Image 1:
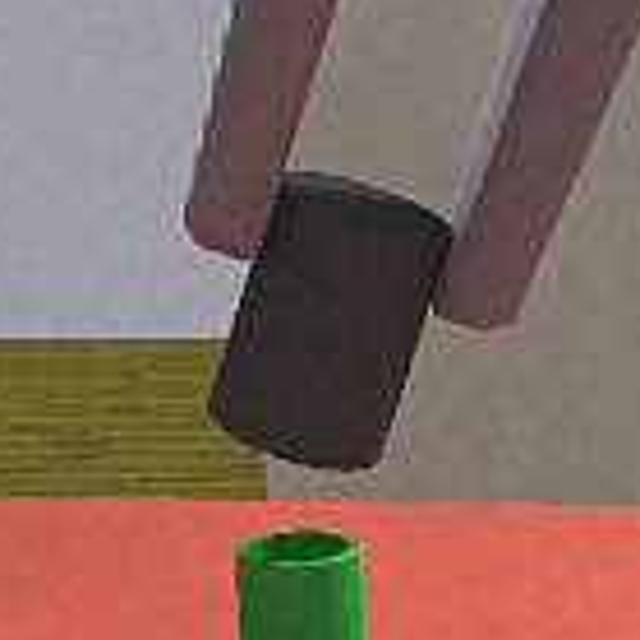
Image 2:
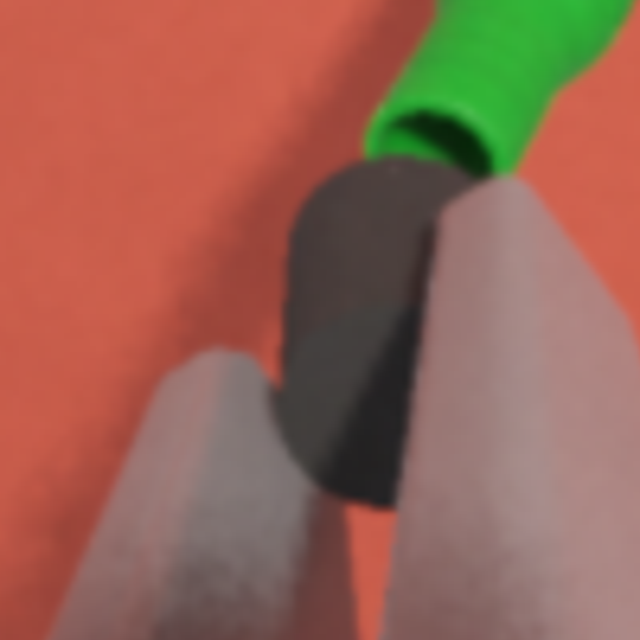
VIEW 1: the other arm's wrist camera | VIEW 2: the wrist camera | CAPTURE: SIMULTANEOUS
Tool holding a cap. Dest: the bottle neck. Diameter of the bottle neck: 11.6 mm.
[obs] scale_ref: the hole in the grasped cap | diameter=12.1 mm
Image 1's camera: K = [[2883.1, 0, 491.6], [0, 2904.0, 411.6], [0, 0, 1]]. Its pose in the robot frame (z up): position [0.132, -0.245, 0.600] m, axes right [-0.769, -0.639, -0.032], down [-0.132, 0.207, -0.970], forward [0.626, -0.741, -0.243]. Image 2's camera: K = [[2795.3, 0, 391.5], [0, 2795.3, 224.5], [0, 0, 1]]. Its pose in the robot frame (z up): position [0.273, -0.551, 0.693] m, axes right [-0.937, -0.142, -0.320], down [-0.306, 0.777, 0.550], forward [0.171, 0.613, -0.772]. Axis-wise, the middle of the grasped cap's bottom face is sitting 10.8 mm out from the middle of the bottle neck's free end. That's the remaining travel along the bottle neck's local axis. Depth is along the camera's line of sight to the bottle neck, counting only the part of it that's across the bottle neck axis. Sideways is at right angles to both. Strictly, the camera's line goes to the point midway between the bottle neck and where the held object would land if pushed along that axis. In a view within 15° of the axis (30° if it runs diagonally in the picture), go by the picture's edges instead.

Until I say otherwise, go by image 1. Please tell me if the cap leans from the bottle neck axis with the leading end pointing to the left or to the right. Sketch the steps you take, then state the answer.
Leading end at [293, 434]
20 mm back along its center line: [359, 226]
If it were straight, that would be at [282, 212]
The difference has a component of 76.1 px to the right
At about 11.38 px/mm, that's 76.1 / 11.38 = 6.7 mm
Its rear end leans asin(6.7 / 20) = 20° that way, so its leading end points to the left
Answer: Left
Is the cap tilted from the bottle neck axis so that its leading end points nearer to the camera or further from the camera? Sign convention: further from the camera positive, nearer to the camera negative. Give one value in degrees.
5
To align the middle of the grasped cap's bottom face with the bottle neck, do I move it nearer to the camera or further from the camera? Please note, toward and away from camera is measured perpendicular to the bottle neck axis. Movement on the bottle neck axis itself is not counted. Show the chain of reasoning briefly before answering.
Image 1: leading end at [293, 434], bottle neck at [297, 546]
Image 2: leading end at [398, 251], bottle neck at [434, 163]
Let g be the gap along the axis, d the offset away from image 1's camera, and s the offset to the right in image 1
s ≈ 0.1 mm
In image 1 it looks 10.0 mm out along the axis: 0.96 g + 0.28 d = 10.0
In image 2 it looks 0.9 mm across the axis (right is positive): -0.86 d + 0.51 s = 0.9
Solving: g = 10.7 mm, d = -1.0 mm
Answer: Further
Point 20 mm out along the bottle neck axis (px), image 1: [286, 330]
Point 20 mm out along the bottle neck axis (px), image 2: [347, 314]
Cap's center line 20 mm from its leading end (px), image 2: [399, 394]
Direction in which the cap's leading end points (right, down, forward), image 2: [0.00, -0.47, 0.88]
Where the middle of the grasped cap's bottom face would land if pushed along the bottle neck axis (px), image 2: [443, 172]
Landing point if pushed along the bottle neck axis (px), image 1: [299, 549]
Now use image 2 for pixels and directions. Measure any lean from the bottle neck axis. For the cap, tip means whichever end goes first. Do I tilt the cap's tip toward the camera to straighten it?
Yes.
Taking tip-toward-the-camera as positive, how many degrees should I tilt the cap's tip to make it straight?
15 degrees
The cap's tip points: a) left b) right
a
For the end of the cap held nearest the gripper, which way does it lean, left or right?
right
